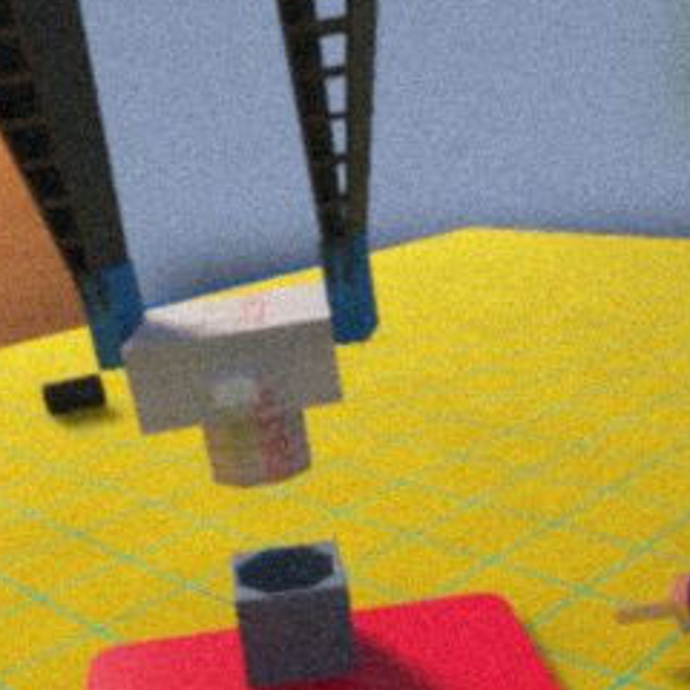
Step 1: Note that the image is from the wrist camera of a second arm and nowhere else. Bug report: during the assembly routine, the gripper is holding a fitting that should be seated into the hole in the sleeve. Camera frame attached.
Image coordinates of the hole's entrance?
(287, 568)

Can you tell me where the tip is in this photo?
(264, 470)

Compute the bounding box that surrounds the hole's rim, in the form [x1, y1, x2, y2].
[238, 546, 336, 592]

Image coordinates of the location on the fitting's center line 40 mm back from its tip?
(235, 328)

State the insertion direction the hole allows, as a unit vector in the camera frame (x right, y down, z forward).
[0.08, 0.91, 0.42]

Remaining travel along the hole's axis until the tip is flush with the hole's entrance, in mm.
28.7 mm

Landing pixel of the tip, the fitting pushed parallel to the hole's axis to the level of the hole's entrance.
(276, 562)

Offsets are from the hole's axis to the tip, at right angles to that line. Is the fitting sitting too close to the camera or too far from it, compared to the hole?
Too far

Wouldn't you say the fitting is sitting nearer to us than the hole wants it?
No

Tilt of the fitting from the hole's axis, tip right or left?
Right

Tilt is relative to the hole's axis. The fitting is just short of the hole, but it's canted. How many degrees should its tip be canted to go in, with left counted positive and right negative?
+4°

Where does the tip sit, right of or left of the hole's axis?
Left

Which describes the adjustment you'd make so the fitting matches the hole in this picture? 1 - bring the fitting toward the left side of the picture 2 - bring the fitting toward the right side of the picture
2
